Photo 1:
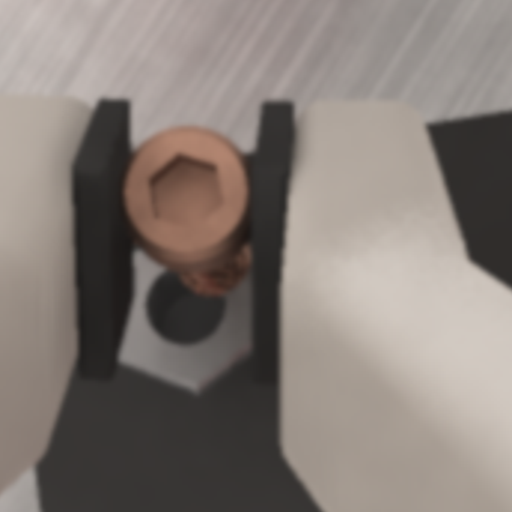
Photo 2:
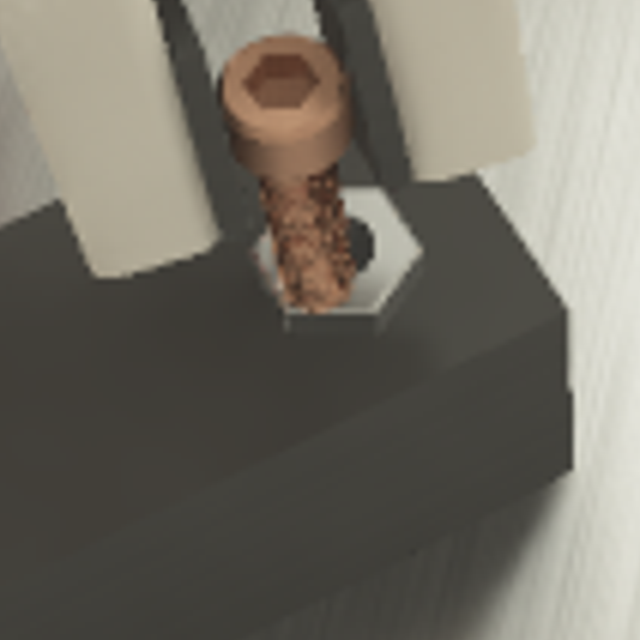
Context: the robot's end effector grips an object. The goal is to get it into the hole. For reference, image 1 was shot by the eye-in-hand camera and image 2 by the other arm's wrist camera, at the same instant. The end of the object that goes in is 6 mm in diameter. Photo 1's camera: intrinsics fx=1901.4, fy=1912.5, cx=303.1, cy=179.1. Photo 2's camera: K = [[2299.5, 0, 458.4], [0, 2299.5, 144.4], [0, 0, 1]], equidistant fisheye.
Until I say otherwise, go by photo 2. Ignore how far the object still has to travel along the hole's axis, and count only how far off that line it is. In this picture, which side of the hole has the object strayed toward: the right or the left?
It has strayed toward the left.
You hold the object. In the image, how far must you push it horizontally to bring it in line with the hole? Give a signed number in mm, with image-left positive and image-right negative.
-1.8 mm
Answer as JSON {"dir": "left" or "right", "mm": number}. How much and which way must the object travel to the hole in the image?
{"dir": "right", "mm": 1.8}
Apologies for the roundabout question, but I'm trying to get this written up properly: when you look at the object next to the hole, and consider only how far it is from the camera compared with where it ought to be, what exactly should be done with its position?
Move it farther from the camera
